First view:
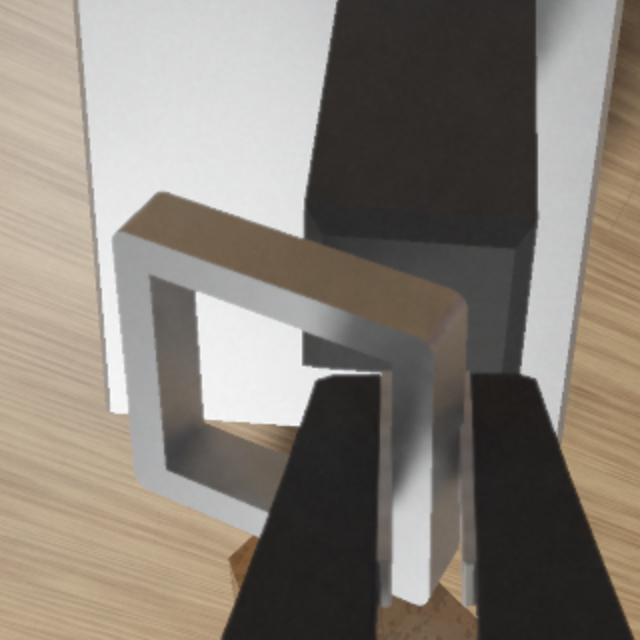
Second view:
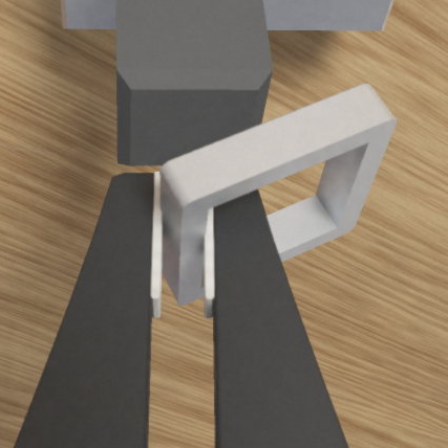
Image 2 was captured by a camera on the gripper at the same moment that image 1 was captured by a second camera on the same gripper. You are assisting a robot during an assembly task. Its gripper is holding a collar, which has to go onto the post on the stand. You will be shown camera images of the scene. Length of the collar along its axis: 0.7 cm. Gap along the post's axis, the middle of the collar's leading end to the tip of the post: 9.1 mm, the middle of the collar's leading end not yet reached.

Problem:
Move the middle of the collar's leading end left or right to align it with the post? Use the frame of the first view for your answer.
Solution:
right
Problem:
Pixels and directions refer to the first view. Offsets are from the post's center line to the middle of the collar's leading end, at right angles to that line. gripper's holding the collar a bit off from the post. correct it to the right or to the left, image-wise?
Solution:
to the right
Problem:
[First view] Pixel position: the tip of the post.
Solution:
(414, 310)
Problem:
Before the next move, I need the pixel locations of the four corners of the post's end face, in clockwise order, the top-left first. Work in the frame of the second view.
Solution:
(131, 89), (258, 89), (243, 165), (130, 166)
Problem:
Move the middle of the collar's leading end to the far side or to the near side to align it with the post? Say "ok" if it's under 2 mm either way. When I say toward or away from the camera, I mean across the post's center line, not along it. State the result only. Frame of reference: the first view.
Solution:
ok
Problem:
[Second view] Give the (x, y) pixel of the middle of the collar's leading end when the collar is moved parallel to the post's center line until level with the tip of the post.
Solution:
(251, 133)
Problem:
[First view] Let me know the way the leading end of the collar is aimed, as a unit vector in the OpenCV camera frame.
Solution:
[0.44, -0.42, 0.79]
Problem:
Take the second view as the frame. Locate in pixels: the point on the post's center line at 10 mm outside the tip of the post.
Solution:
(194, 185)
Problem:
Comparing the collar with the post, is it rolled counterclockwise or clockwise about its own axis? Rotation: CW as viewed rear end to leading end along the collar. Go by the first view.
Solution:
counterclockwise
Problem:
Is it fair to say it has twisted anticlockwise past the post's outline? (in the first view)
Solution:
Yes
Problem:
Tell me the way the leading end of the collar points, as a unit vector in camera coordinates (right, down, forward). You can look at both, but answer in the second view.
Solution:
[-0.44, -0.78, 0.45]
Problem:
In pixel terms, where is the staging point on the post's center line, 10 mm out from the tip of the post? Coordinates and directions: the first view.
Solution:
(408, 393)
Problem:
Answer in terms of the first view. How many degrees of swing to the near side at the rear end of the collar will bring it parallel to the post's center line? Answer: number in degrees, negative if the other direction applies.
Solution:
-2
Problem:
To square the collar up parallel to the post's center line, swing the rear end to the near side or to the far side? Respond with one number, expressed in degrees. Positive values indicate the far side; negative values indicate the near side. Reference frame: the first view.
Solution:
+2
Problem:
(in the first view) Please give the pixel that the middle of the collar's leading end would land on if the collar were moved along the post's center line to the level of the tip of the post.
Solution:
(319, 297)
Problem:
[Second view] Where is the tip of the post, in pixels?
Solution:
(190, 130)
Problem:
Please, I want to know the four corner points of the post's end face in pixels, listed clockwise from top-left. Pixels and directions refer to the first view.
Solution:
(322, 235), (515, 249), (500, 382), (319, 368)
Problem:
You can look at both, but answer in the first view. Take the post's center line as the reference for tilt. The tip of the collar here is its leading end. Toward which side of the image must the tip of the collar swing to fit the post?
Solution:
Left
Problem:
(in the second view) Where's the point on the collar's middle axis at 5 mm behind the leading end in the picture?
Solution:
(274, 210)
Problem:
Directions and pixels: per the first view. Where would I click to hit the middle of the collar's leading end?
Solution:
(308, 371)
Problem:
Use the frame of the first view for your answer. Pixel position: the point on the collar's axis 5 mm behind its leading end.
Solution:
(280, 408)
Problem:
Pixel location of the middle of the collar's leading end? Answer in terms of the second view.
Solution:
(257, 183)
